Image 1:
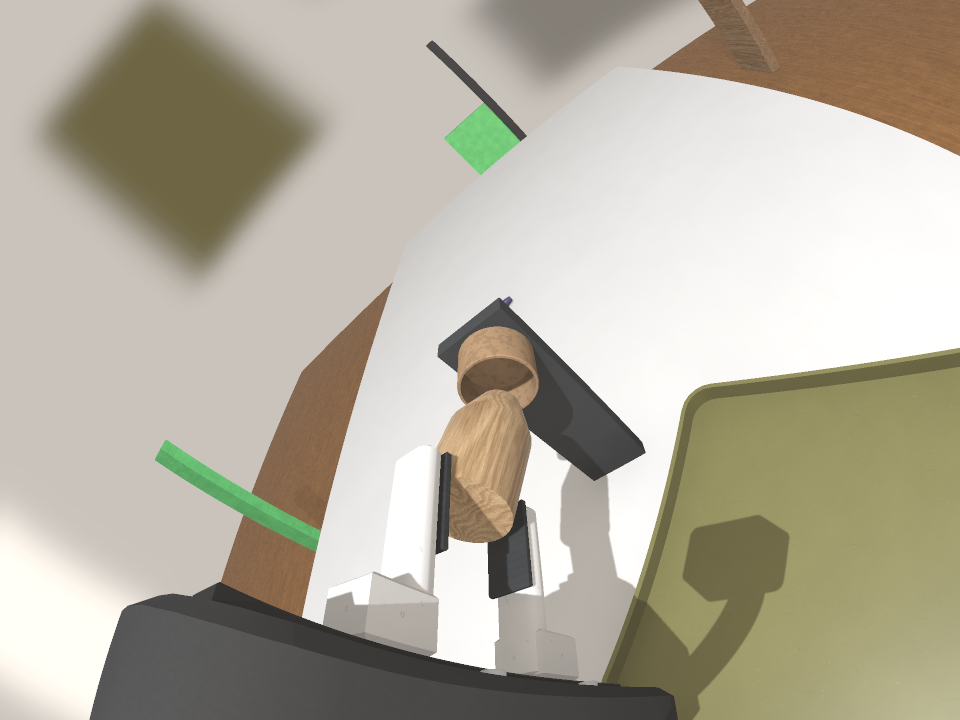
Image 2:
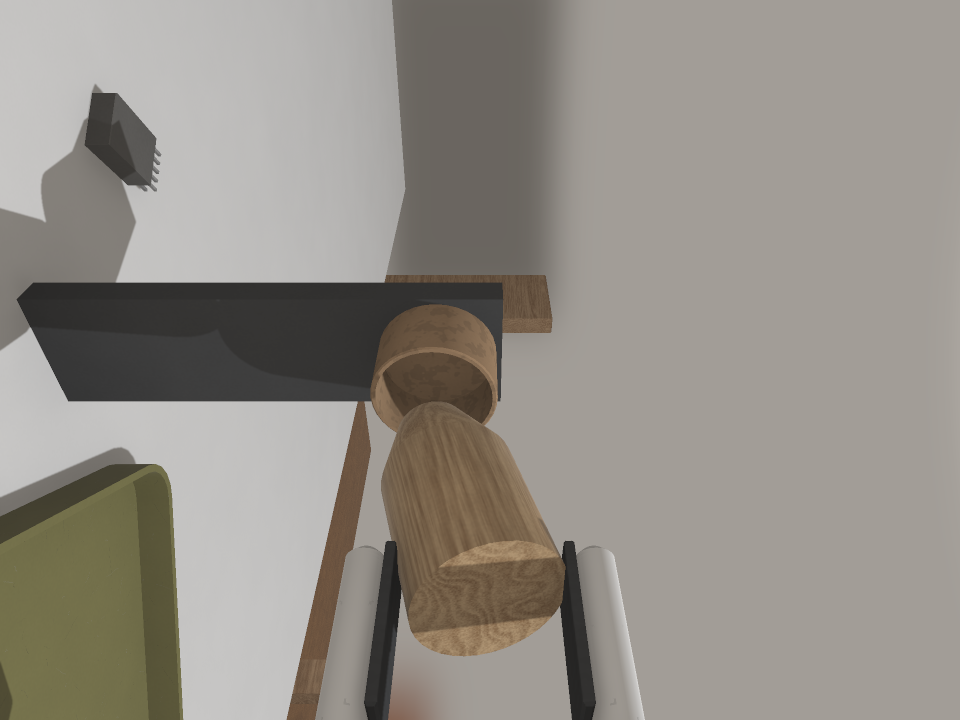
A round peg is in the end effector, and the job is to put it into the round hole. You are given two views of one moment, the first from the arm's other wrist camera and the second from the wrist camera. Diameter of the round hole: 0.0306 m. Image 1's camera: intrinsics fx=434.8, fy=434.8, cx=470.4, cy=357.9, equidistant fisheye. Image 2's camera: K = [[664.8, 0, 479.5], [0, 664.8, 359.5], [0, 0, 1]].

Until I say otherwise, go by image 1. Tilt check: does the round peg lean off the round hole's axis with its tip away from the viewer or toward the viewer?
Away
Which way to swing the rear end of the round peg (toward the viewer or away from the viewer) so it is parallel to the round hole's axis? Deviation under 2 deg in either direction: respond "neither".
Away
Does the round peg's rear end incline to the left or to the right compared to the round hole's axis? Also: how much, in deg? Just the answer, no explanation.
Left, 14 deg
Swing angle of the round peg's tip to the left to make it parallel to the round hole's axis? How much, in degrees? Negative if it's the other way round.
14
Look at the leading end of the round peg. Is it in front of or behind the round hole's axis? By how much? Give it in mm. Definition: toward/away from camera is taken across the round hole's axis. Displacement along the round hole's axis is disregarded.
In front, 0.1 mm
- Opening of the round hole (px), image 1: (498, 387)
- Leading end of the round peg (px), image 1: (499, 407)
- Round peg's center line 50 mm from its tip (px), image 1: (464, 505)
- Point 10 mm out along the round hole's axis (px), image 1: (499, 405)
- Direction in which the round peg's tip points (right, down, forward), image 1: [0.25, -0.50, 0.83]
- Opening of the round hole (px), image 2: (434, 398)
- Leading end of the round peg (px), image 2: (431, 429)
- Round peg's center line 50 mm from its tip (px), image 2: (486, 589)
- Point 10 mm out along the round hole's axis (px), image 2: (431, 425)
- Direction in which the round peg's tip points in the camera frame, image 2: [-0.26, -0.51, 0.82]
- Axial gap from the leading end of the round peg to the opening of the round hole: 11.5 mm
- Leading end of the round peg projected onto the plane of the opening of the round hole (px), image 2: (434, 398)
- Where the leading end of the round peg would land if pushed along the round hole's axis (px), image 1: (498, 387)
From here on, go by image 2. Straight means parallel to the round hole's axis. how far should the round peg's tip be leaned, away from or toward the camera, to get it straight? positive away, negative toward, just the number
-8°
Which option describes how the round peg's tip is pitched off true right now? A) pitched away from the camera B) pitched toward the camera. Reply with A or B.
A
